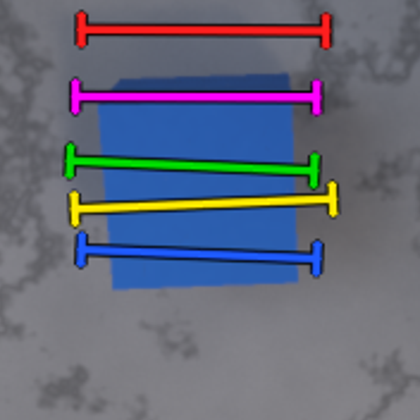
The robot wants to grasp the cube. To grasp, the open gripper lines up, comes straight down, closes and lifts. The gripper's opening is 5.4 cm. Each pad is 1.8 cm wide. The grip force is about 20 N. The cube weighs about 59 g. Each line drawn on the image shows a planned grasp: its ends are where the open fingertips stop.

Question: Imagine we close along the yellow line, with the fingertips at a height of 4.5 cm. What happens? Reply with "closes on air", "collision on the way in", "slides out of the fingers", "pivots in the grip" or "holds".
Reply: closes on air
